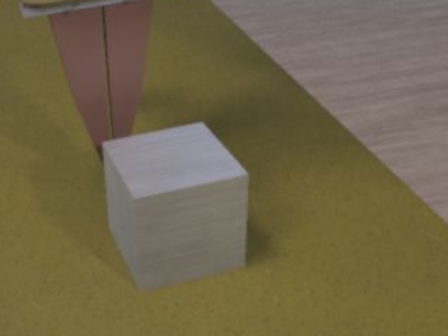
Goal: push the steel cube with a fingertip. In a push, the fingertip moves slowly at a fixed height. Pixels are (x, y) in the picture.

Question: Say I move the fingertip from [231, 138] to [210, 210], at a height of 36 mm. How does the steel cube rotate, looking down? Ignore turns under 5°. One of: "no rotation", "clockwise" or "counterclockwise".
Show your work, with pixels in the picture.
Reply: In the picture, it goes mostly down.
The center of mass is at [172, 203]. Projected to the push's height, it's at [172, 195].
The push's line passes right of the center of mass.
Pushing down, right of the center of mass, turns it clockwise.
Answer: clockwise
